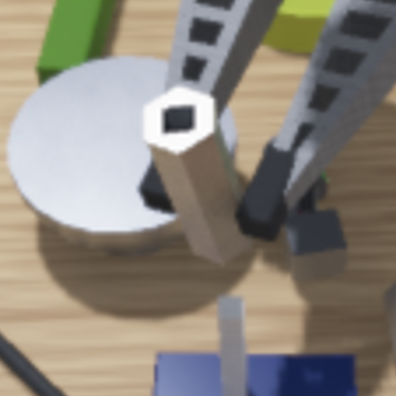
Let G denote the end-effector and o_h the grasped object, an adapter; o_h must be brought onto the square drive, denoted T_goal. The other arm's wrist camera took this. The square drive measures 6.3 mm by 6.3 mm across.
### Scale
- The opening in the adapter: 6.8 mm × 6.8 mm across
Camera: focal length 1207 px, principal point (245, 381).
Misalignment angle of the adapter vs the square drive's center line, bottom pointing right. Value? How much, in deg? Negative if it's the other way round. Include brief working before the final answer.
Bottom at (222, 236)
30 mm back along its center line: (192, 156)
If it were straight, that would be at (216, 143)
The difference has a component of 24.8 px left
At about 5.11 px/mm, that's 24.8 / 5.11 = 4.9 mm
Its rear end leans asin(4.9 / 30) = 9° that way, so its bottom points right
Answer: 9

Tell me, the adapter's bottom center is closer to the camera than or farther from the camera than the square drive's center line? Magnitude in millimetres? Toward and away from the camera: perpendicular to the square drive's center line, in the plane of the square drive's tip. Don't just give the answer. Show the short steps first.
Bottom at (222, 236), square drive at (230, 305)
Gap along the axis ≈ 25.3 mm
Pushed straight on, it lands at (226, 301)
Its miss has a component of 4.0 px farther from the camera
Scale that way ≈ 3.53 px/mm
Offset = 4.0 / 3.53 = 1.1 mm
Answer: 1.1 mm farther

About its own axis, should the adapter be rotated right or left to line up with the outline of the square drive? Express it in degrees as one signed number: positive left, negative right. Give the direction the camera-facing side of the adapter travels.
3

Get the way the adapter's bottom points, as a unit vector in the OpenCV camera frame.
[0.18, 0.41, 0.89]

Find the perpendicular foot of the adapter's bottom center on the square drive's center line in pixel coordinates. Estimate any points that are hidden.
(226, 240)
